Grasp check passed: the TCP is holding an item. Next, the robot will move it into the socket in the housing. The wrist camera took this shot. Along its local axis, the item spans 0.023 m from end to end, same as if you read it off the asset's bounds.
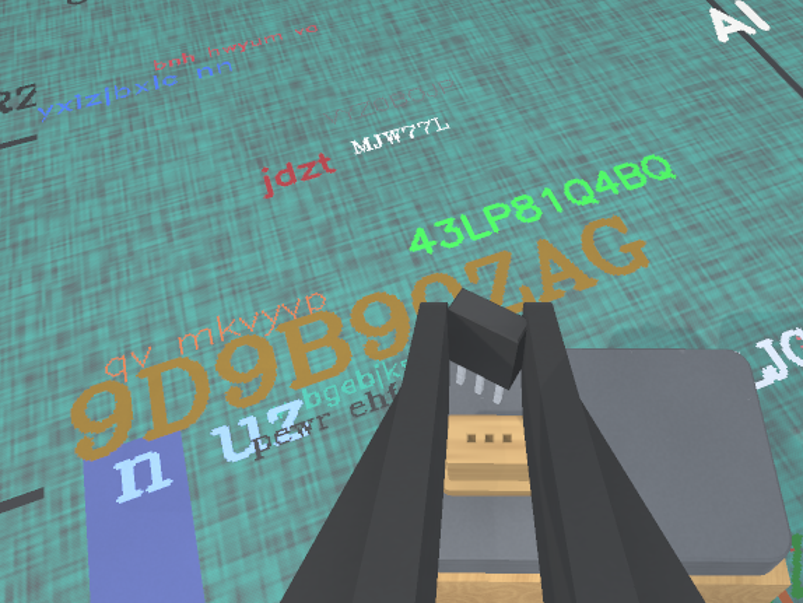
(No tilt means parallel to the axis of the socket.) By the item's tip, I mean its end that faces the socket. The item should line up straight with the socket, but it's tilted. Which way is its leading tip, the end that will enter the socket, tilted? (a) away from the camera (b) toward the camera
b
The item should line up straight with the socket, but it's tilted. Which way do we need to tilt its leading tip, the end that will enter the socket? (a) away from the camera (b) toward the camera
a
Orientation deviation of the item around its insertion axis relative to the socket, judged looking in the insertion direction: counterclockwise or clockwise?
clockwise
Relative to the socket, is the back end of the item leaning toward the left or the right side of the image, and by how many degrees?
Toward the right side, 5 degrees
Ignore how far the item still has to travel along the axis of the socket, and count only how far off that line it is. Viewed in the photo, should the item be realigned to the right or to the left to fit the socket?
Right
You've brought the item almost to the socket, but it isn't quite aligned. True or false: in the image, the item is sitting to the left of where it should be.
True
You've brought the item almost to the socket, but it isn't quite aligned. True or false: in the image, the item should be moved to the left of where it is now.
False
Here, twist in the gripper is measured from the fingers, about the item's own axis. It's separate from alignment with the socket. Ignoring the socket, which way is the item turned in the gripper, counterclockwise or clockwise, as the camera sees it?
It's turned clockwise in the gripper.
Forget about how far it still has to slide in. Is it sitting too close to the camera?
Yes
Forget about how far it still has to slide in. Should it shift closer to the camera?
No
